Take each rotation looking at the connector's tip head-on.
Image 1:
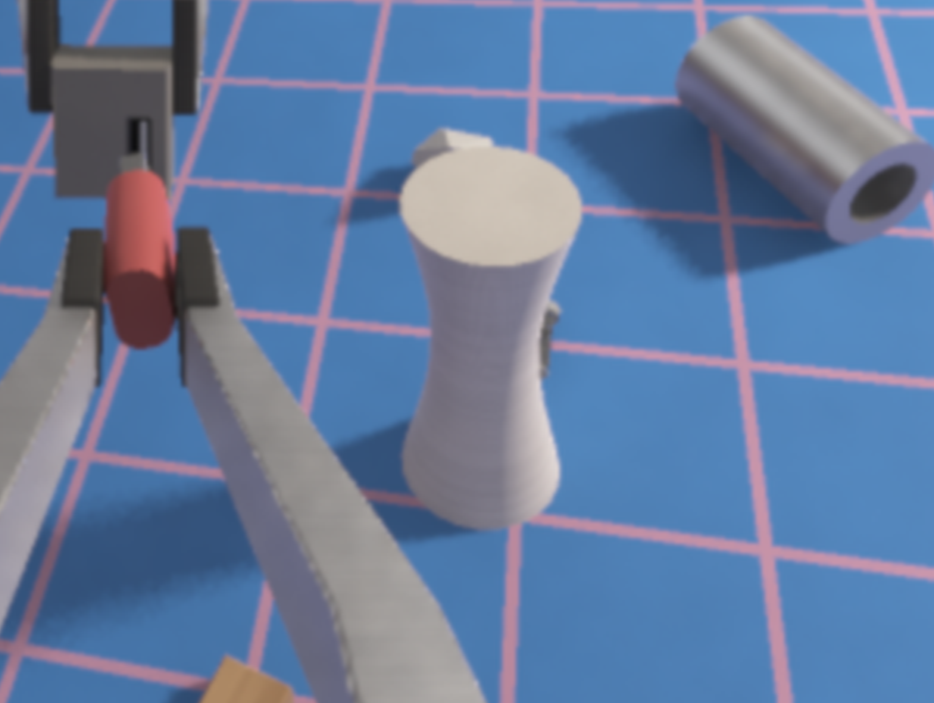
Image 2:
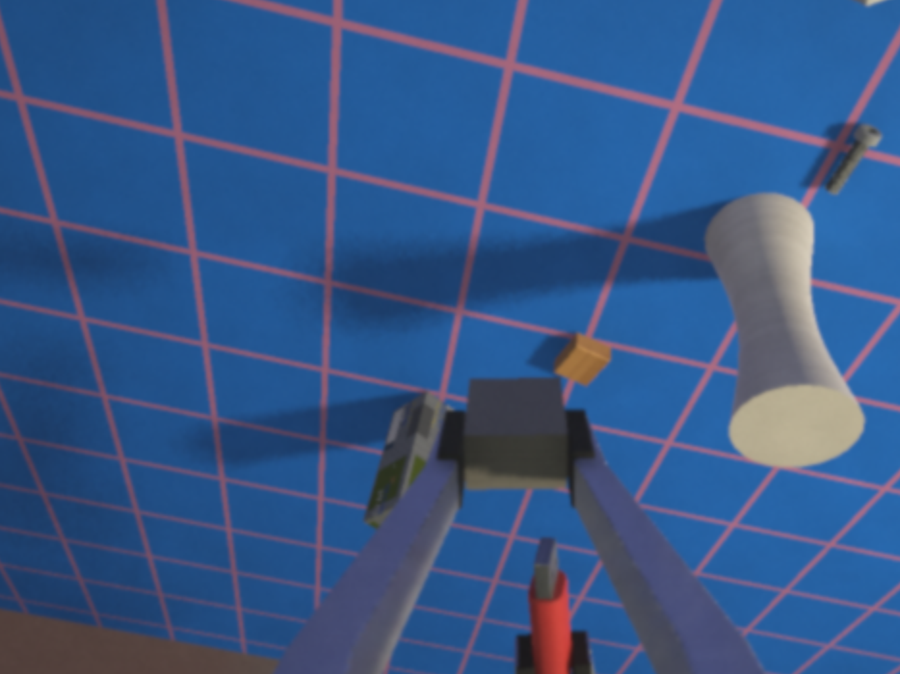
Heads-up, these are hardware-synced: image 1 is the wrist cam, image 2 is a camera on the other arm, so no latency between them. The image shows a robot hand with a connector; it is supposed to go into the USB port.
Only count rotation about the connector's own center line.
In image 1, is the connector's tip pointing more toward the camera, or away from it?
Away
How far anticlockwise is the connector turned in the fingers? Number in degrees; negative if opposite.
-12
